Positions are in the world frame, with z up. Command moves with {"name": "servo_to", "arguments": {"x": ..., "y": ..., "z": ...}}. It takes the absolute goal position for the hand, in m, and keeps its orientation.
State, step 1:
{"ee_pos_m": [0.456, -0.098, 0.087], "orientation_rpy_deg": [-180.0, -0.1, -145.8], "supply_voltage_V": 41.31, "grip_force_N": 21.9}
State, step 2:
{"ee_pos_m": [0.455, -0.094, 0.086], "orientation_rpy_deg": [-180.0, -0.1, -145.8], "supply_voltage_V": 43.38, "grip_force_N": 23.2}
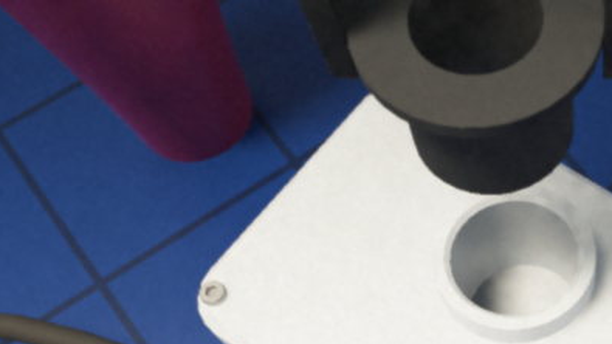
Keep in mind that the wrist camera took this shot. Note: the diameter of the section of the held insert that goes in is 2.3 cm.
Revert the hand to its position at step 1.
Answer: {"name": "servo_to", "arguments": {"x": 0.456, "y": -0.098, "z": 0.087}}
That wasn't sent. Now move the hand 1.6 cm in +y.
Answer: {"name": "servo_to", "arguments": {"x": 0.455, "y": -0.078, "z": 0.086}}
